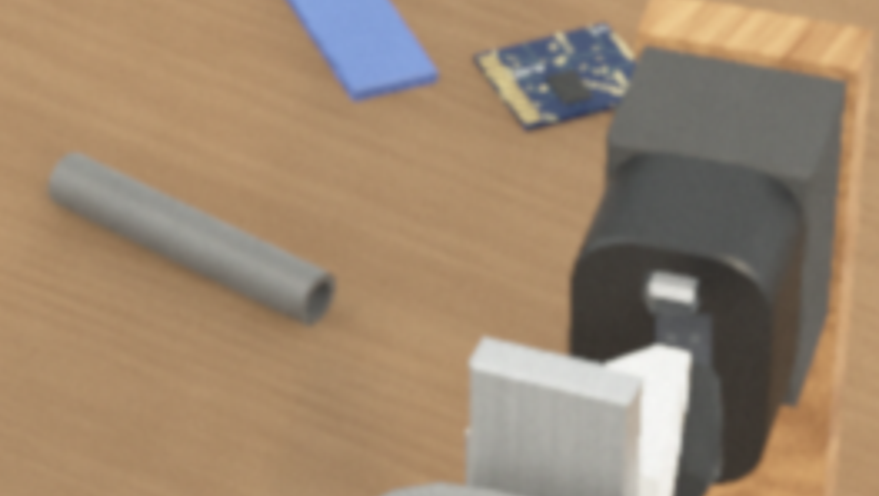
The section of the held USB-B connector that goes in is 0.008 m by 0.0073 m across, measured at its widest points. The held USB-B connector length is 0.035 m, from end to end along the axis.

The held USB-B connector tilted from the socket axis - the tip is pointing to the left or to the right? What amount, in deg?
14° left
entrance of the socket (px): (670, 295)
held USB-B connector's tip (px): (681, 332)
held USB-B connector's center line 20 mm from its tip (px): (683, 421)
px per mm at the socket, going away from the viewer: 5.1
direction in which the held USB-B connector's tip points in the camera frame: [-0.02, -0.63, 0.78]
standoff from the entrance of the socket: 7.9 mm
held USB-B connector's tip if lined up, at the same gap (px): (657, 328)
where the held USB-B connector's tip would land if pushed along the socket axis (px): (694, 300)
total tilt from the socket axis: 14°
